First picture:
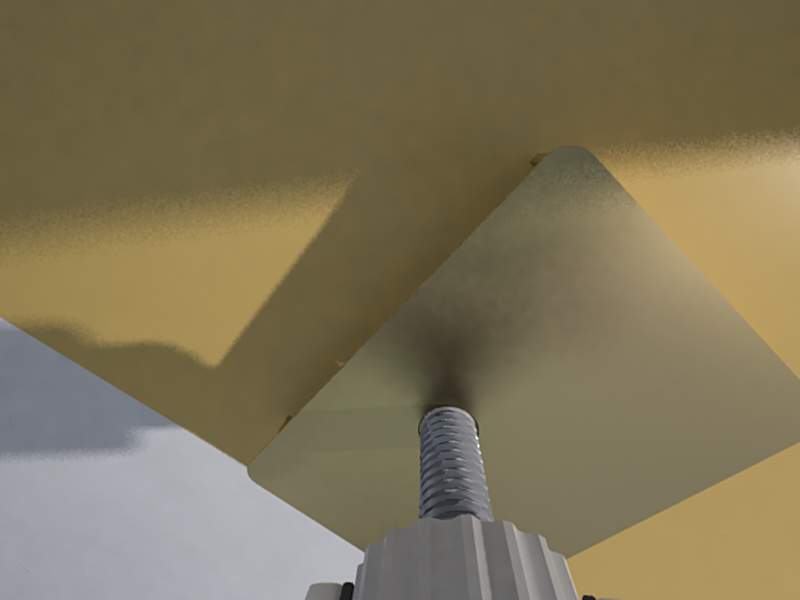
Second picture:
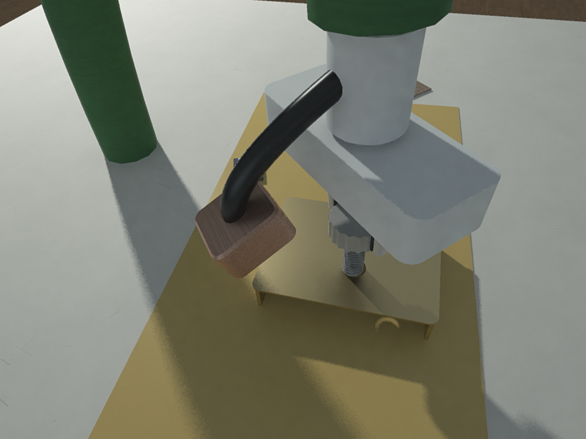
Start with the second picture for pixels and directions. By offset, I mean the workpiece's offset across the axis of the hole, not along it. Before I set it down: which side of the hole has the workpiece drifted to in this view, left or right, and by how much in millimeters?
Left, 1.3 millimeters
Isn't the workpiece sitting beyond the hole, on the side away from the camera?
No
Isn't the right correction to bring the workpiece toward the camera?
No
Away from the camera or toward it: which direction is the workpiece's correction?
Away from the camera.
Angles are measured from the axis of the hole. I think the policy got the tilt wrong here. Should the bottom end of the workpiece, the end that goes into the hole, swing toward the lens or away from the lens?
away
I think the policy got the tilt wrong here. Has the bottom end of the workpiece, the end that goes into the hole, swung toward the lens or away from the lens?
toward
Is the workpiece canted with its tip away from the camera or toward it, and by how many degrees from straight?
Tip toward the camera, 2°
